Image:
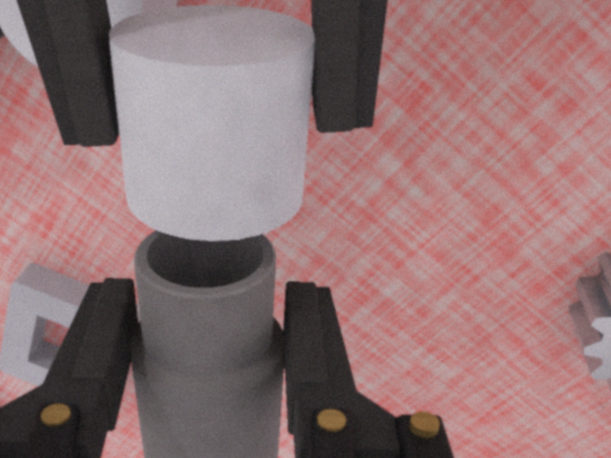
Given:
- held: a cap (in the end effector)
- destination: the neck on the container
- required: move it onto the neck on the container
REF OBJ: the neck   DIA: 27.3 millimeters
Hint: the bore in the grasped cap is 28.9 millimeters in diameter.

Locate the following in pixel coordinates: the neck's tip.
[205, 252]
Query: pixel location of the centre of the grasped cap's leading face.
[215, 194]
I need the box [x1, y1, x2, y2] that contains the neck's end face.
[136, 217, 273, 294]
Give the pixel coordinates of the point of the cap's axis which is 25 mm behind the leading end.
[213, 62]
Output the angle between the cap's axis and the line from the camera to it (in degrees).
62 deg
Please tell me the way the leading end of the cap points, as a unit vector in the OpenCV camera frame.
[-0.02, 0.78, 0.63]
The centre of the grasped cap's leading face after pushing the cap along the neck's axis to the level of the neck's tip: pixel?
[215, 230]
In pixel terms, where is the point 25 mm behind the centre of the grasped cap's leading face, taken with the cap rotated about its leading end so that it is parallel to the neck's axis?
[212, 63]
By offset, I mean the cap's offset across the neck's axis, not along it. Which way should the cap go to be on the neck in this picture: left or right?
left
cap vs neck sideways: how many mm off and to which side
2 mm, right
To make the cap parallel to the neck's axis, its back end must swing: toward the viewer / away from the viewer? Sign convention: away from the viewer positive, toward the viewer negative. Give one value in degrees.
0
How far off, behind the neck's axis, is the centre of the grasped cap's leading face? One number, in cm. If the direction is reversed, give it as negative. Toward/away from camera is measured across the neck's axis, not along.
0.8
